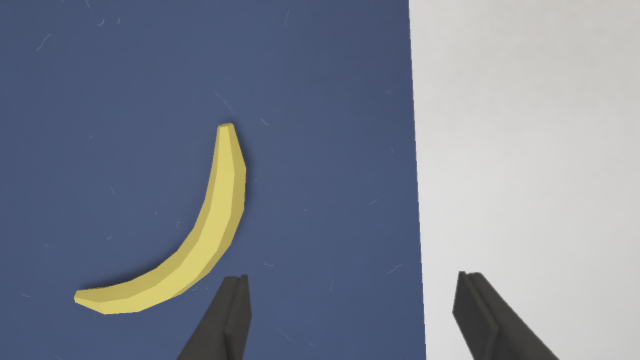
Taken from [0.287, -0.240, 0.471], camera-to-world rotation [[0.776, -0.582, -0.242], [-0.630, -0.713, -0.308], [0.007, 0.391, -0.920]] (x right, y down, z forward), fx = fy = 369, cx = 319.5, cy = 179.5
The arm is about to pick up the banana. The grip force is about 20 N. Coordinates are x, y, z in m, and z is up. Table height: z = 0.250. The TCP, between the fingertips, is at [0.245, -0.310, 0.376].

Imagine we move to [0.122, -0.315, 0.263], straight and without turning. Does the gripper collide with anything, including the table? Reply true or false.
true
